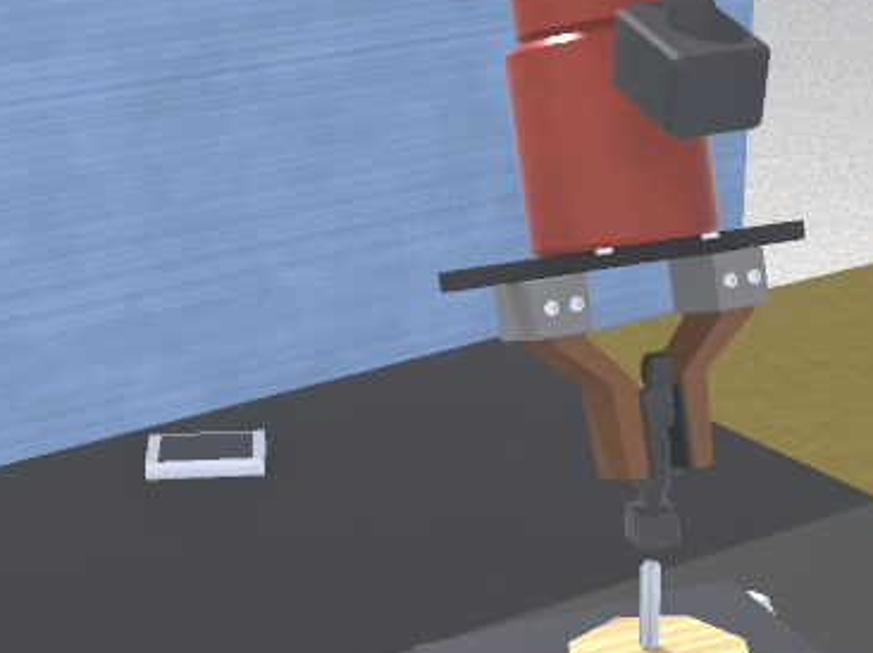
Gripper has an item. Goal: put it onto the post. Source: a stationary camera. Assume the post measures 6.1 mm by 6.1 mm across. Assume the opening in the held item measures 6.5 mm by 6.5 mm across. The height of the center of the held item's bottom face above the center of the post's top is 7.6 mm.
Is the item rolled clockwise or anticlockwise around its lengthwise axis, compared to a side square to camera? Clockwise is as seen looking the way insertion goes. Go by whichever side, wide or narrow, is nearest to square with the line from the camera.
anticlockwise

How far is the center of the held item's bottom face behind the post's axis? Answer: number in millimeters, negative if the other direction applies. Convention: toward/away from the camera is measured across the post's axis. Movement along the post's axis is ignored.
0.0

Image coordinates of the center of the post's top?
(651, 562)

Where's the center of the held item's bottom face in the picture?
(651, 539)

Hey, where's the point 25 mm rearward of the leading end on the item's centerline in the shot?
(654, 464)

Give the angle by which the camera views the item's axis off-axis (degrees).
64

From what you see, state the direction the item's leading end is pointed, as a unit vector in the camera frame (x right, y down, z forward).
[0.01, 0.91, 0.42]

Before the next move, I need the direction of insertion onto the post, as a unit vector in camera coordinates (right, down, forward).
[0.01, 0.91, 0.42]

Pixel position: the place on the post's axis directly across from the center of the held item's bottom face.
(651, 539)

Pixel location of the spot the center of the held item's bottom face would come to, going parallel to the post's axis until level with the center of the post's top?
(651, 562)
